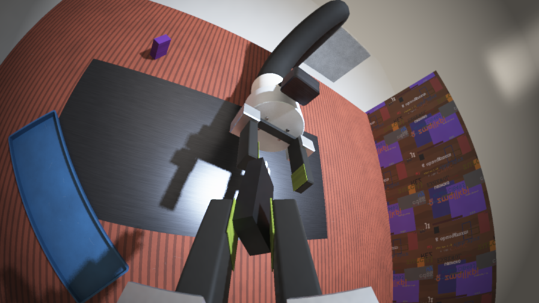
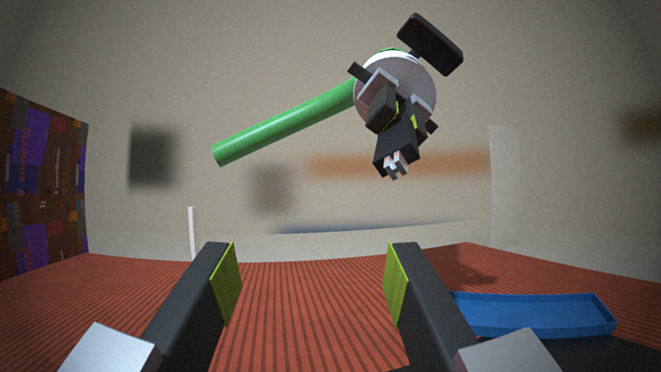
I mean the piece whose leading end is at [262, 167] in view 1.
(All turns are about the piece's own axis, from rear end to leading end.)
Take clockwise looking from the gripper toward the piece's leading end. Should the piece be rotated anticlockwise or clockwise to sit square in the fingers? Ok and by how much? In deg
19 degrees clockwise

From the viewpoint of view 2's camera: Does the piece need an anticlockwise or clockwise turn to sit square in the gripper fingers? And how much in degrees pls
19 degrees anticlockwise
